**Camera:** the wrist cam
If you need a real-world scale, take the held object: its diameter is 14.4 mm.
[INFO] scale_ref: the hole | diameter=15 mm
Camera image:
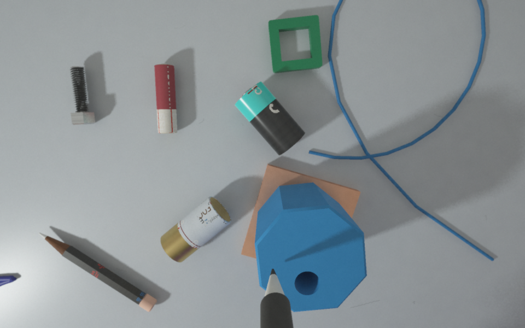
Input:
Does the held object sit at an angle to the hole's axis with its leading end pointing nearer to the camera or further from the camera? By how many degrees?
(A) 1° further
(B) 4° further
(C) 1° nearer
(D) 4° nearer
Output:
D
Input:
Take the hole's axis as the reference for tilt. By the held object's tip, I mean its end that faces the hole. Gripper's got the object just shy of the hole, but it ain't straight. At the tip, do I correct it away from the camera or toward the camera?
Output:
Away
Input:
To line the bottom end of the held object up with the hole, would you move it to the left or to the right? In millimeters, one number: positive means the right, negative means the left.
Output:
18.7
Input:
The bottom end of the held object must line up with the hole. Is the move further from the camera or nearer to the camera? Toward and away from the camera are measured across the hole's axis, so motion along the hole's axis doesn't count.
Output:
further
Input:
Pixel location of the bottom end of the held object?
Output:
[272, 269]
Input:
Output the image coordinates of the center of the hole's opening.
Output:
[307, 283]
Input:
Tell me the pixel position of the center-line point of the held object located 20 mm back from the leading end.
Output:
[274, 289]
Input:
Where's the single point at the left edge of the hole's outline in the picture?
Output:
[294, 285]
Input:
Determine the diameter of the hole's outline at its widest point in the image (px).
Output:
25
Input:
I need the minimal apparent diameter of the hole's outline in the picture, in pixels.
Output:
24
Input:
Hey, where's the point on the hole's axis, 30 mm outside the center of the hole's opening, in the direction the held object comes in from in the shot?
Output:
[314, 312]
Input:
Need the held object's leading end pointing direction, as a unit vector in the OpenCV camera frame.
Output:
[0.00, -0.20, 0.98]
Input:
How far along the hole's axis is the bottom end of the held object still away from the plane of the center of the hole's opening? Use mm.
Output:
4.3 mm
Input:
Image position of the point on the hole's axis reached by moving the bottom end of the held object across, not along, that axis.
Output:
[308, 286]
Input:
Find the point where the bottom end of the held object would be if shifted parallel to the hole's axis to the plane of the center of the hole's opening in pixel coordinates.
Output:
[272, 266]
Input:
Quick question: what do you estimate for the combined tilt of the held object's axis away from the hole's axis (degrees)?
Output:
4
